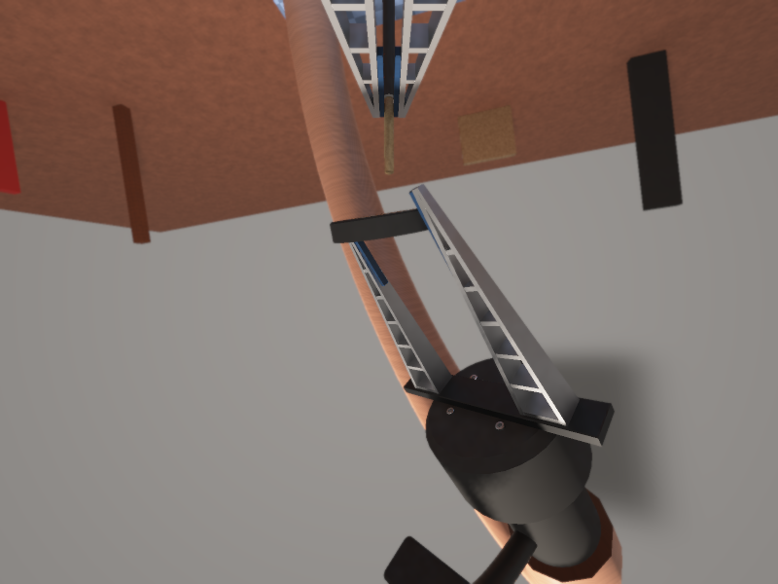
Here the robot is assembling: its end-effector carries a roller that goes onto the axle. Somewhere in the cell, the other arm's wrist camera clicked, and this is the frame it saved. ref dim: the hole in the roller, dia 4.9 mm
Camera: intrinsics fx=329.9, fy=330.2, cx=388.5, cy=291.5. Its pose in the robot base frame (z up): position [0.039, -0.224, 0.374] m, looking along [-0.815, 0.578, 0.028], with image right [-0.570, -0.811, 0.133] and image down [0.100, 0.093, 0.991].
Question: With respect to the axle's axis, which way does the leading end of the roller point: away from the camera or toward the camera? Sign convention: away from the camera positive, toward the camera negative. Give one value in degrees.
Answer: -11
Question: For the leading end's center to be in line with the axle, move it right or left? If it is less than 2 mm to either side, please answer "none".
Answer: right
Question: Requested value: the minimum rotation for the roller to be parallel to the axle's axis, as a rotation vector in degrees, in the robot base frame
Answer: [-1, 14, -2]
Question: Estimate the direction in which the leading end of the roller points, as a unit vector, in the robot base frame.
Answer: [0.18, -0.10, -0.98]
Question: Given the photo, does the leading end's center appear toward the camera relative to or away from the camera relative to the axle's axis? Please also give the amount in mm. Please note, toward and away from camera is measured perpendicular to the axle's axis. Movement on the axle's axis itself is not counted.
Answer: toward, 1.3 mm
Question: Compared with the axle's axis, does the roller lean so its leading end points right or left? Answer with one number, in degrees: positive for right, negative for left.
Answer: -9
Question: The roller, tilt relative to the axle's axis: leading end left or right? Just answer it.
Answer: left
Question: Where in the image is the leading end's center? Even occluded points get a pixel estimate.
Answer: (383, 213)
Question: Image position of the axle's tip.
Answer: (389, 173)
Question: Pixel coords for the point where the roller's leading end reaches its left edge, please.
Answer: (330, 222)
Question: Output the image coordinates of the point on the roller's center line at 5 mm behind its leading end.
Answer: (385, 224)
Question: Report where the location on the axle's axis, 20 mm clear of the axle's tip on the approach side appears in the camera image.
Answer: (389, 216)
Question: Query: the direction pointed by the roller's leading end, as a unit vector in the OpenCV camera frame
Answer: [-0.15, -0.96, -0.24]
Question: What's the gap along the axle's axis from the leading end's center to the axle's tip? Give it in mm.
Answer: 18.9 mm
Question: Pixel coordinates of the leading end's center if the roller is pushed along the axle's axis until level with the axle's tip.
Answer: (383, 172)
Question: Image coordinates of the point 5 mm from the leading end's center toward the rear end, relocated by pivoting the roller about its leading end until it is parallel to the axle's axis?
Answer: (383, 224)
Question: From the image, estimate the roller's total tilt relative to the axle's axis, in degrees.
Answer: 14°
